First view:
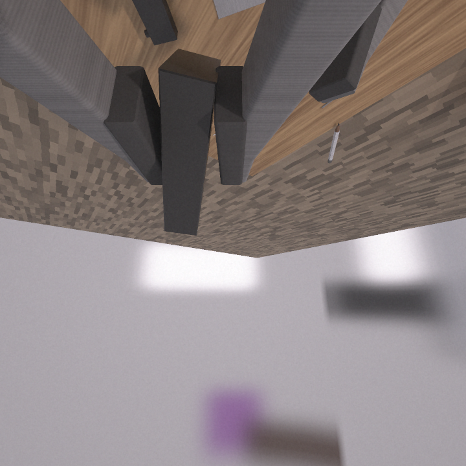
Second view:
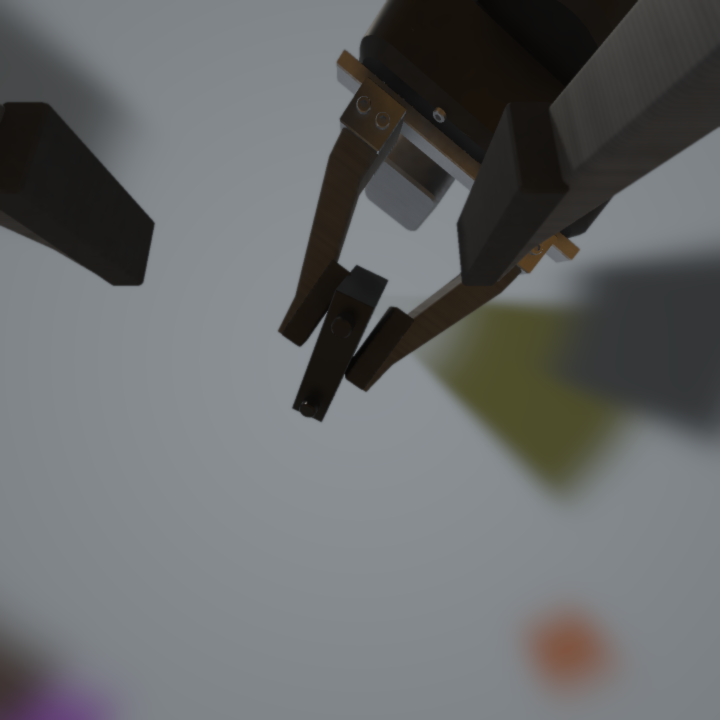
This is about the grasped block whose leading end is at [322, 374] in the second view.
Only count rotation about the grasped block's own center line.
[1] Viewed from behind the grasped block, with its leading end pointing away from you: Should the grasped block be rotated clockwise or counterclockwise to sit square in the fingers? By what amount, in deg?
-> counterclockwise, 12°
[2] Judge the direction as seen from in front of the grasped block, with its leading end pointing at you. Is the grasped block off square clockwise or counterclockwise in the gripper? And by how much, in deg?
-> counterclockwise, 12°
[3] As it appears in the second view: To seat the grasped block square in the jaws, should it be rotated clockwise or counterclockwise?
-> clockwise
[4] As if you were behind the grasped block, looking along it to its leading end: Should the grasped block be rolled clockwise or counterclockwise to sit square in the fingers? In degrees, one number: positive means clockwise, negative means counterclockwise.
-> -12
